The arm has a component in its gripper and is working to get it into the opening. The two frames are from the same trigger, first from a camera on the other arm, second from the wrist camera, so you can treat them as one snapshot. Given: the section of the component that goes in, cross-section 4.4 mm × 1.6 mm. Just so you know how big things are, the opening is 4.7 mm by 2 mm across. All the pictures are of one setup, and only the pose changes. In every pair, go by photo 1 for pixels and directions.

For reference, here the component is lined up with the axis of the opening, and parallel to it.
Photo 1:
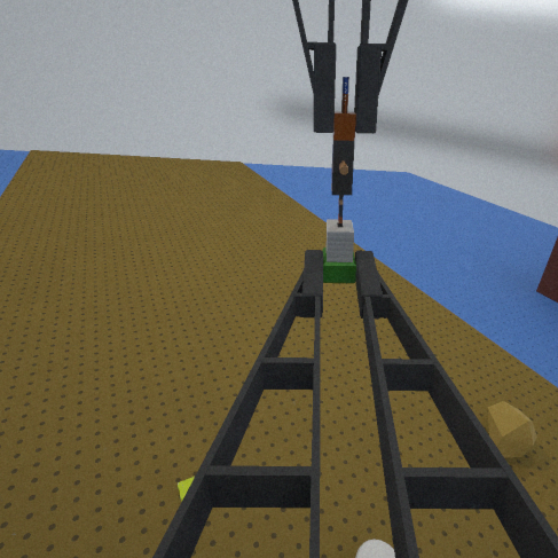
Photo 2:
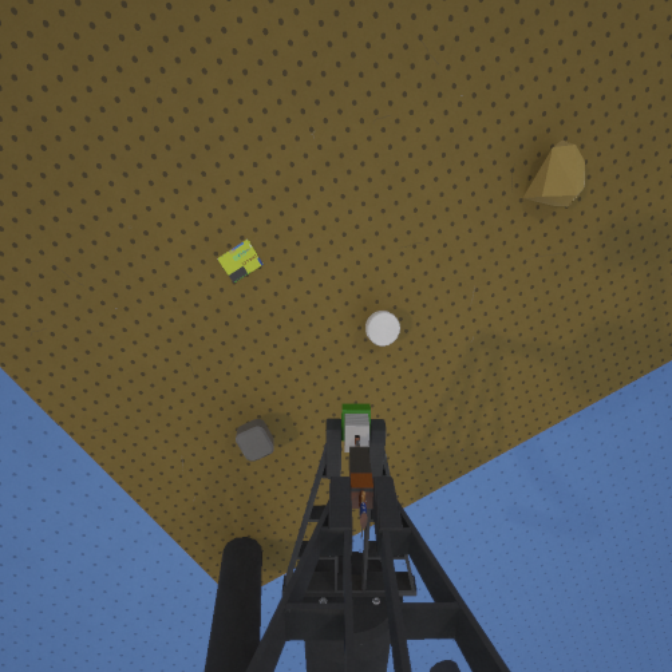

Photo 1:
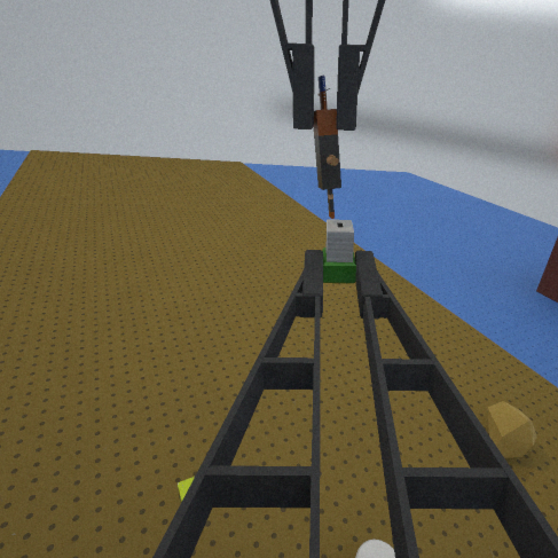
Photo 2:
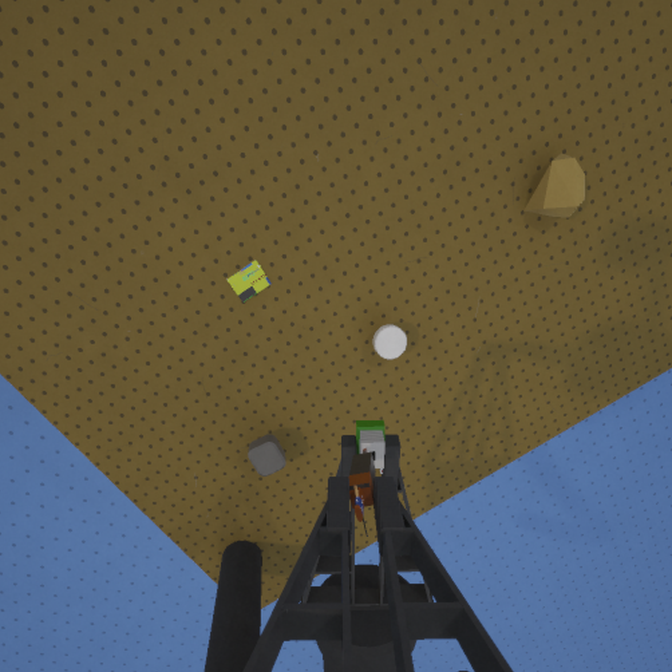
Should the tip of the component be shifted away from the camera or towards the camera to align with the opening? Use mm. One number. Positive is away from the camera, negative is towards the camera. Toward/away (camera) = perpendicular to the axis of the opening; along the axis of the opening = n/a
-3.0
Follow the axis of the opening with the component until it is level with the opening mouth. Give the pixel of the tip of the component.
[331, 222]

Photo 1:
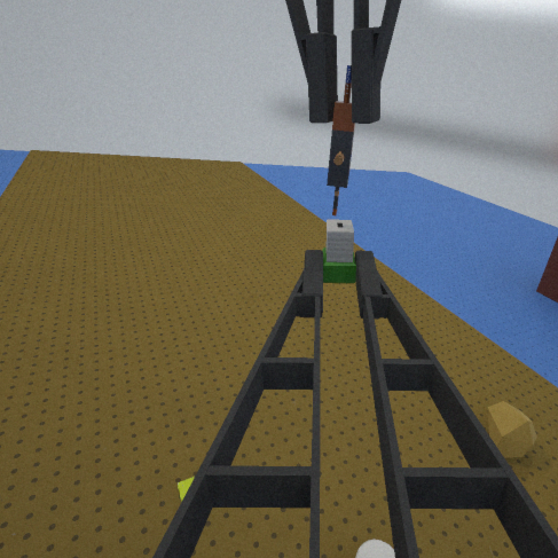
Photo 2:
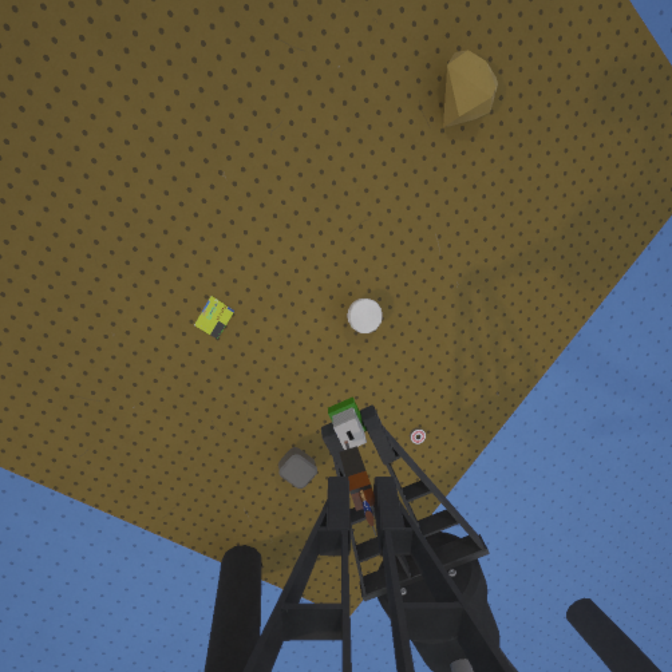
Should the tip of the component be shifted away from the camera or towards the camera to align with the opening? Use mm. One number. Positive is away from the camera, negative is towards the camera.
1.2
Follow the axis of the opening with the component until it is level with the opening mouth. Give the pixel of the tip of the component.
[334, 225]
